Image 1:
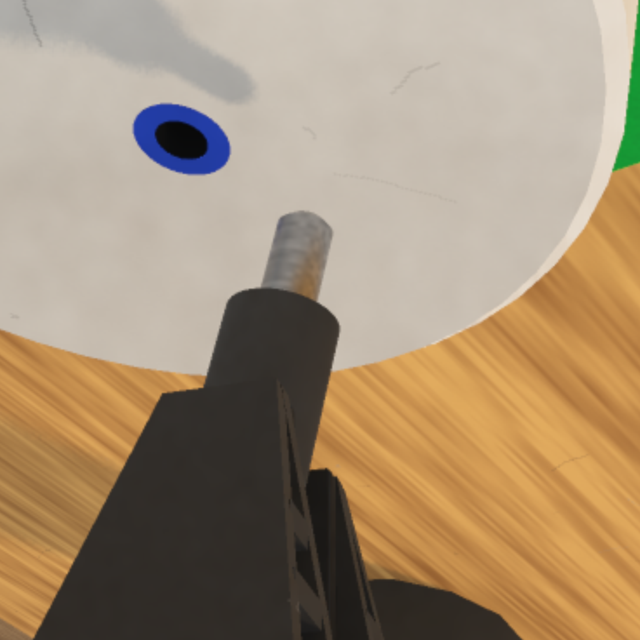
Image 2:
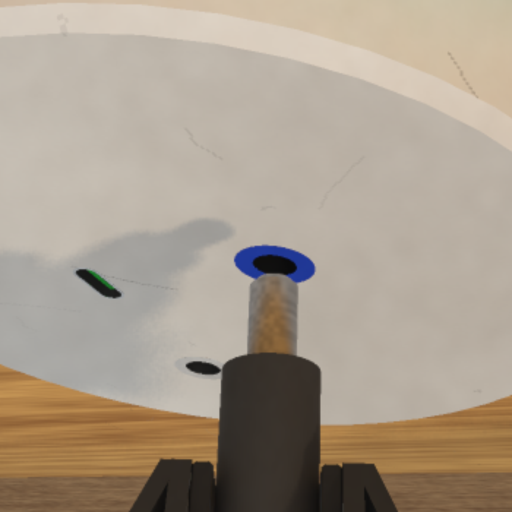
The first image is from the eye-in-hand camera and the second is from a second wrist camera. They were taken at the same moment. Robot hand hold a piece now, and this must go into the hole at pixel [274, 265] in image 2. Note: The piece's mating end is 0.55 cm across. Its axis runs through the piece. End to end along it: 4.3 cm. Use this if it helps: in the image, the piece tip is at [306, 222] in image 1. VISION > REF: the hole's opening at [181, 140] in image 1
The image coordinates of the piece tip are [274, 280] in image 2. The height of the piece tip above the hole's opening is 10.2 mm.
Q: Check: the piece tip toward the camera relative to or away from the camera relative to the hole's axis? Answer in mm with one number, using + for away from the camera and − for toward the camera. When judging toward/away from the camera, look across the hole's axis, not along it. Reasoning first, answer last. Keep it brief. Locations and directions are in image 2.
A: Image 2: tip at [274, 280], hole at [274, 265]
Image 1: tip at [306, 222], hole at [181, 140]
Let g be the gap along the axis, d the offset away from image 2's camera, and s the offset to the right in image 2
s ≈ 0.2 mm
In image 2 it looks 1.8 mm out along the axis: 0.89 g + 0.45 d = 1.8
In image 1 it looks 14.1 mm across the axis (right is positive): -0.87 d + 0.5 s = 14.1
Solving: g = 10.2 mm, d = -16.1 mm
Answer: -16.1
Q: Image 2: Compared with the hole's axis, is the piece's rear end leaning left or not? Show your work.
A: Tip at [274, 280]
20 mm back along its center line: [268, 451]
If it were straight, that would be at [250, 450]
The difference has a component of 18.6 px right
At about 9.51 px/mm, that's 18.6 / 9.51 = 2.0 mm
Its rear end leans asin(2.0 / 20) = 6° that way, so its tip points left
Answer: No
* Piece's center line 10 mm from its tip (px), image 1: [285, 310]
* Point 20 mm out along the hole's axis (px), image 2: [254, 409]
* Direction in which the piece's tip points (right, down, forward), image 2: [0.02, -0.90, 0.43]
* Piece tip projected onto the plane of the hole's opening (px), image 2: [285, 203]
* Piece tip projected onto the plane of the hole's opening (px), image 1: [329, 146]
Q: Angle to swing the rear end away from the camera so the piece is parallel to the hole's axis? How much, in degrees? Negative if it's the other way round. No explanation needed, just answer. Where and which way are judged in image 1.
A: -5
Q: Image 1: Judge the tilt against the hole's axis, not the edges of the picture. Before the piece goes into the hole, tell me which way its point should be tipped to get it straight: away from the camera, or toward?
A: Away
